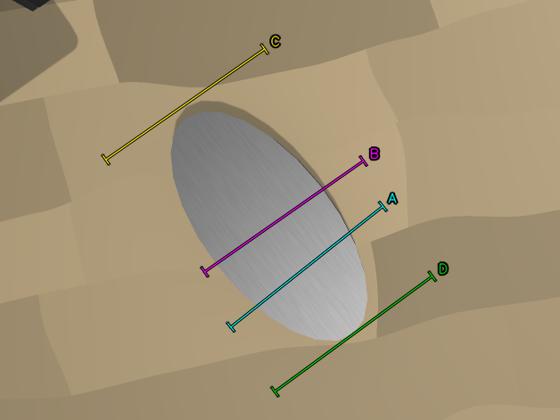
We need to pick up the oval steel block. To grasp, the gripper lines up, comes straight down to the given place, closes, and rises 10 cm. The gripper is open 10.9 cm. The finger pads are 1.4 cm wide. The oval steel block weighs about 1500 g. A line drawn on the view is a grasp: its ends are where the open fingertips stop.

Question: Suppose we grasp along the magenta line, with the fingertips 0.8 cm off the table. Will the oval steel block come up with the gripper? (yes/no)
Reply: yes
